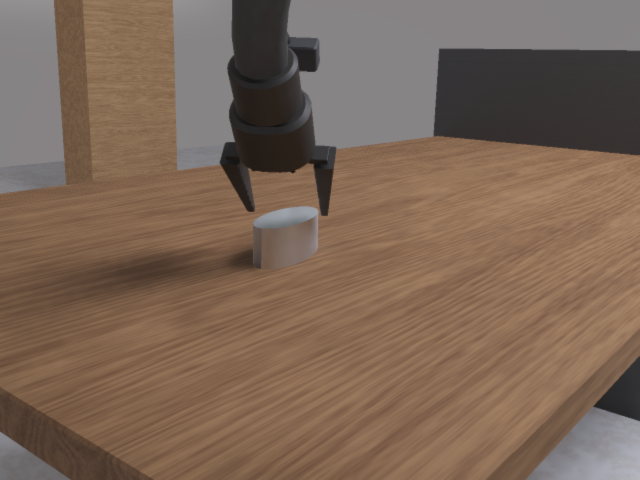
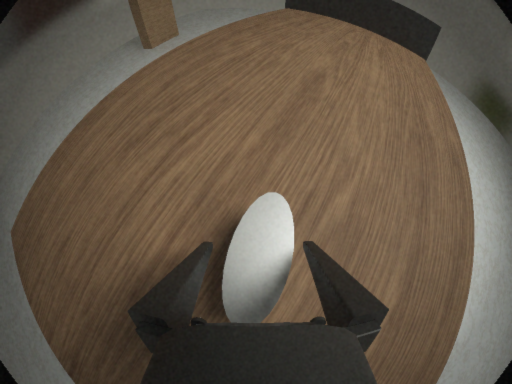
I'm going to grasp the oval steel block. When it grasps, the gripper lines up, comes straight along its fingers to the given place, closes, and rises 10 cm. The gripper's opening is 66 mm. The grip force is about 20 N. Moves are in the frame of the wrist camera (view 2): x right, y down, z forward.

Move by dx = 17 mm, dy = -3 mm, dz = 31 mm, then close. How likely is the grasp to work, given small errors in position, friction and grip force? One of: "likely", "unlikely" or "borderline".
unlikely

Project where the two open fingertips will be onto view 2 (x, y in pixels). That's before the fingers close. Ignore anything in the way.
[239, 232] and [313, 230]

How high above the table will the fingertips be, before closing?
15 mm

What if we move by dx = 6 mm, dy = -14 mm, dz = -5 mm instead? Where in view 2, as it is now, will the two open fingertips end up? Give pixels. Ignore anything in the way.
[218, 227] and [313, 226]

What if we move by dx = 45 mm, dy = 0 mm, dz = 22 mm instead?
[272, 238] and [345, 234]

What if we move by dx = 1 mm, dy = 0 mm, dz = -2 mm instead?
[213, 245] and [304, 244]

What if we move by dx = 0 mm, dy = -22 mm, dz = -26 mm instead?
[201, 219] and [314, 218]
